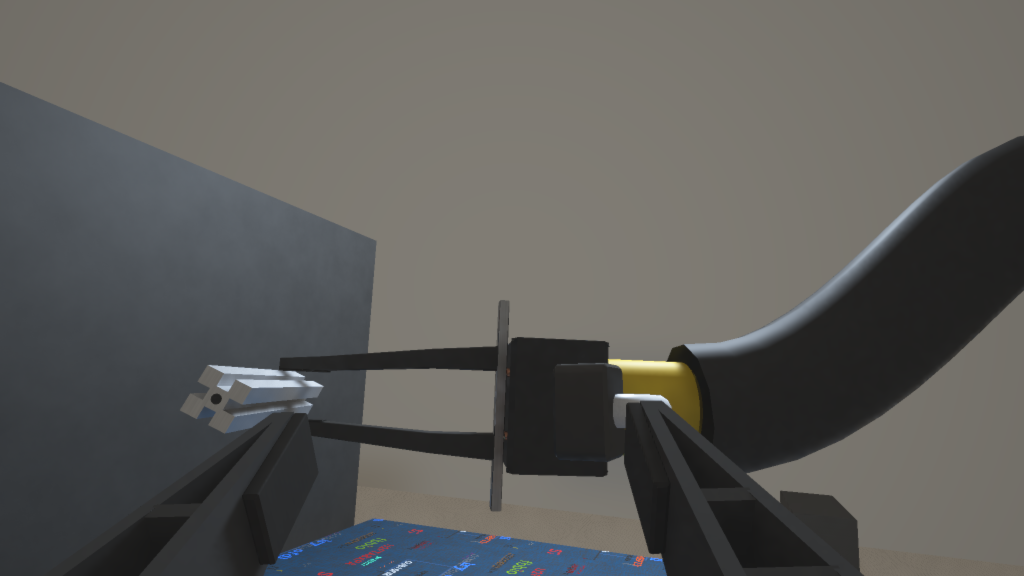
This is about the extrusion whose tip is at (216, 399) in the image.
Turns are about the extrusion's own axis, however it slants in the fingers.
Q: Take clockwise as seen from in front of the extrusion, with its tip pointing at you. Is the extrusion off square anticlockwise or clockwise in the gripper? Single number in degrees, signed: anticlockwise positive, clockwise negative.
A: -25

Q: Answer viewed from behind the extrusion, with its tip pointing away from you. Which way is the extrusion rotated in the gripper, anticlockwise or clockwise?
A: Anticlockwise

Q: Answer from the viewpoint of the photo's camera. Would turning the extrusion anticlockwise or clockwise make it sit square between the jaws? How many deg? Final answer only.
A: Anticlockwise, 25 degrees
